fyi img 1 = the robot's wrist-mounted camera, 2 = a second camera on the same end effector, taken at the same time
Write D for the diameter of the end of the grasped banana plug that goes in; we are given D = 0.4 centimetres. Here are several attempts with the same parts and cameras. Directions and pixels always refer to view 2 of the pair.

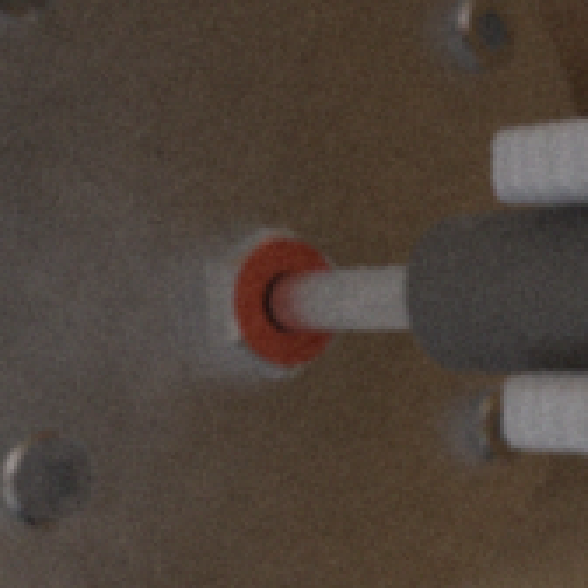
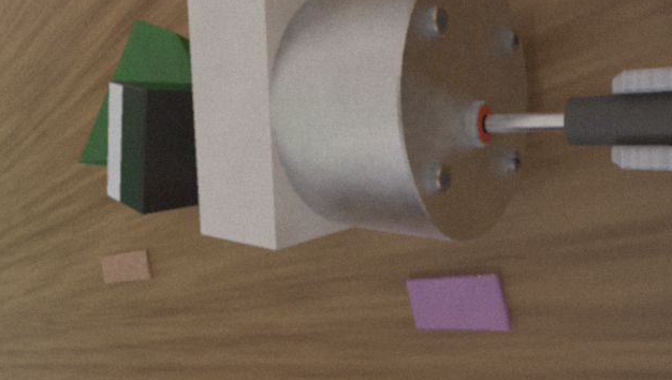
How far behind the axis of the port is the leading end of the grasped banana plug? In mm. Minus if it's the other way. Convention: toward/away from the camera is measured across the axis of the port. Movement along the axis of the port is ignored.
0
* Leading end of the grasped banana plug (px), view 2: x=486, y=123
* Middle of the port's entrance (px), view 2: x=485, y=123

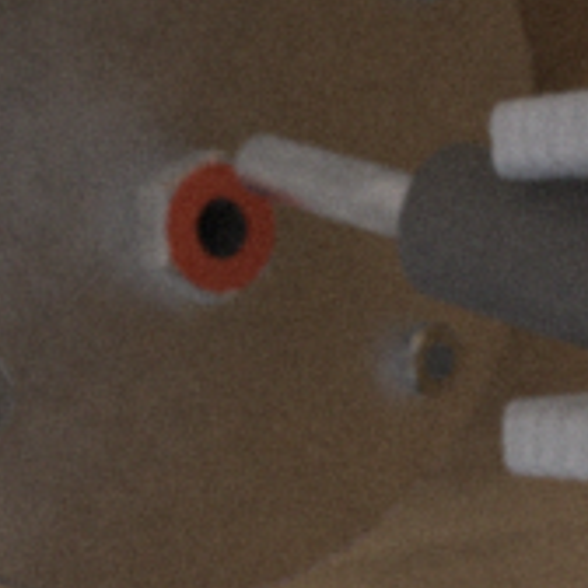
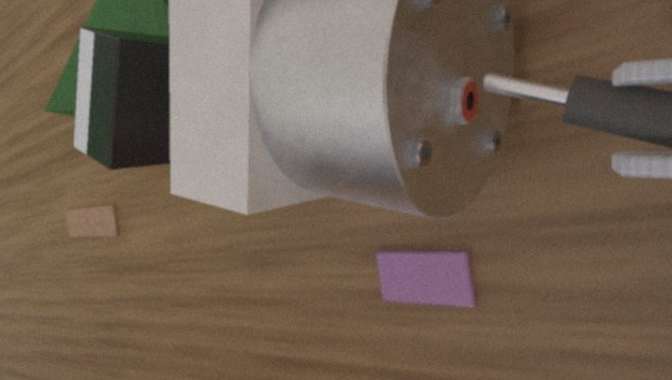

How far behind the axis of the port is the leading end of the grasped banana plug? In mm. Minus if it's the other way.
1
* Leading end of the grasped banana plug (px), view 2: x=484, y=80
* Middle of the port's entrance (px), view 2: x=470, y=101
